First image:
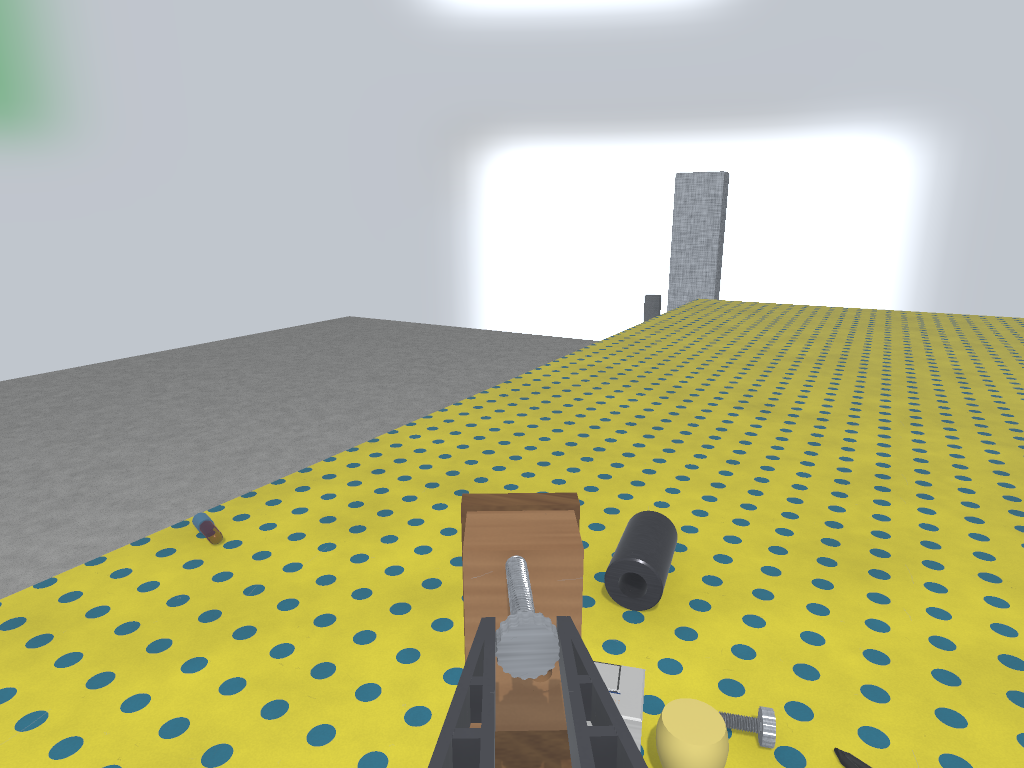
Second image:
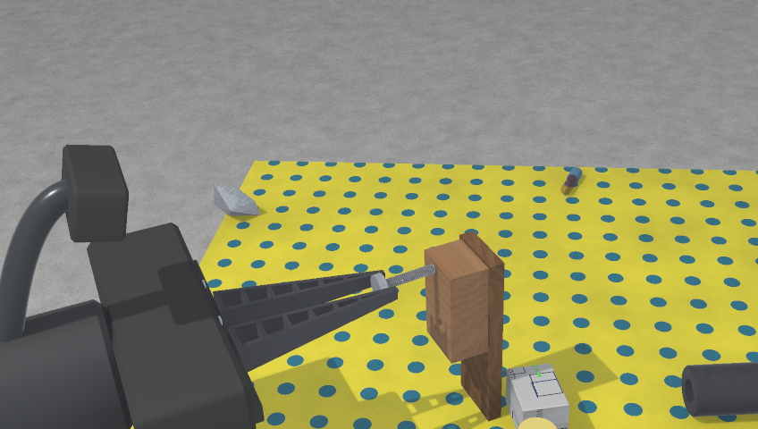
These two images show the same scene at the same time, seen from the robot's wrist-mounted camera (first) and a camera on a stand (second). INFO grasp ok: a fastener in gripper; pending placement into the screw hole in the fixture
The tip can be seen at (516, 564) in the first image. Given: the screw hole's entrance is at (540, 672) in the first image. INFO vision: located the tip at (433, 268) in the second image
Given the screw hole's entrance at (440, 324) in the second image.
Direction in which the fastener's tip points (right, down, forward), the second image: [0.90, -0.27, 0.34]
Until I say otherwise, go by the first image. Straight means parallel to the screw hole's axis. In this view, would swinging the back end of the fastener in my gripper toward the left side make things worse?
No
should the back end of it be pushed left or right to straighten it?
left
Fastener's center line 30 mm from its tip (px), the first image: (525, 634)
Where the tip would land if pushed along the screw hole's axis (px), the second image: (433, 268)
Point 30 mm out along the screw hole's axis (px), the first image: (548, 758)
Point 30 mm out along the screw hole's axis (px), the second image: (393, 339)
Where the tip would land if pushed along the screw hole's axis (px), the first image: (516, 564)
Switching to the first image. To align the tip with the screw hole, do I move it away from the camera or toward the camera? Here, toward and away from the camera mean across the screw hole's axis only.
Away
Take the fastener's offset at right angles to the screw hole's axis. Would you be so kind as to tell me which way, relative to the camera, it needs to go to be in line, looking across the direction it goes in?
Away from the camera
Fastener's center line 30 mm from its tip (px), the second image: (385, 284)
